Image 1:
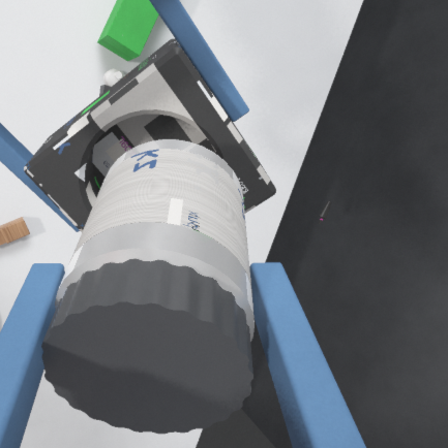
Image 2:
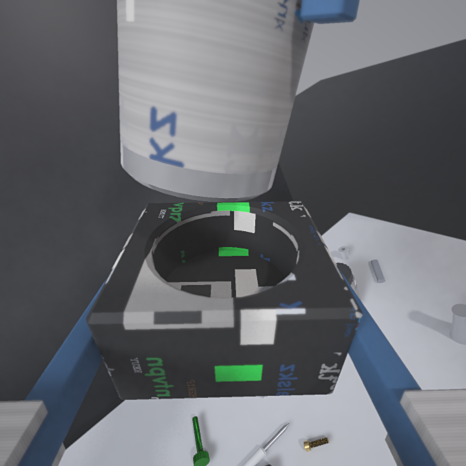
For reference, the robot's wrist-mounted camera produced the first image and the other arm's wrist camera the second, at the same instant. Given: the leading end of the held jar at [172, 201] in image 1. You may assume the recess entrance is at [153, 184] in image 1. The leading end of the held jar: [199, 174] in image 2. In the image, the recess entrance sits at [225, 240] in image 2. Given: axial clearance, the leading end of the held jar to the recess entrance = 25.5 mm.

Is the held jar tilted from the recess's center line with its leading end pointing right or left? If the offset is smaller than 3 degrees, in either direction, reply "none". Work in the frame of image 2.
Left
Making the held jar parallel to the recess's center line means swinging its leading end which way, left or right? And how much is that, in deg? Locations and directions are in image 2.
Right, 10 degrees
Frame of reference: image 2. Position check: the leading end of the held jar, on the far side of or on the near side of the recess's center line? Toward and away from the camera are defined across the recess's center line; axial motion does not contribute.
Far side
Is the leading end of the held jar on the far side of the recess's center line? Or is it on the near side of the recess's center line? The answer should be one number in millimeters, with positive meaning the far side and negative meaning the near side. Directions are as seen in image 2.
1.2
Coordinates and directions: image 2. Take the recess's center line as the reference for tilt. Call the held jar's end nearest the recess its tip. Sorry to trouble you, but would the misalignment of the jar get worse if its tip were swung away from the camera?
No
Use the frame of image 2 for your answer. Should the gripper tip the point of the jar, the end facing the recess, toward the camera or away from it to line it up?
Away from it
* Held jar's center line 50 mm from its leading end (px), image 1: [154, 312]
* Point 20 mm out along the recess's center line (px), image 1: [152, 205]
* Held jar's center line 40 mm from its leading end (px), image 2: [218, 21]
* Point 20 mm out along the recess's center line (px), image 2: [224, 190]
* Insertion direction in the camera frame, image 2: [0.00, 0.84, 0.54]
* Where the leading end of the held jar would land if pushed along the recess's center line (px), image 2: [204, 239]
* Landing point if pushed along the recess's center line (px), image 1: [170, 174]
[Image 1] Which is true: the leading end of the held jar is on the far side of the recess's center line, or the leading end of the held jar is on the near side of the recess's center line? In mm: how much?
Near side, 4.0 mm
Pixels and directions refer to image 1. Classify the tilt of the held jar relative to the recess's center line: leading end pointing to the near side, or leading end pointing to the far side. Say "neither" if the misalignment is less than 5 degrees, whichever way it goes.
Near side
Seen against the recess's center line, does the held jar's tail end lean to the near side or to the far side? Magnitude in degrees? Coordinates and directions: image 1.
Far side, 9 degrees
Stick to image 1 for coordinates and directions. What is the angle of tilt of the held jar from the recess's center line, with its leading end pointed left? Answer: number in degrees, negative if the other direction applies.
-6
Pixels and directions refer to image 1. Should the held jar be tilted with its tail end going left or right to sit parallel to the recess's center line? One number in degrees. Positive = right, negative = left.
6
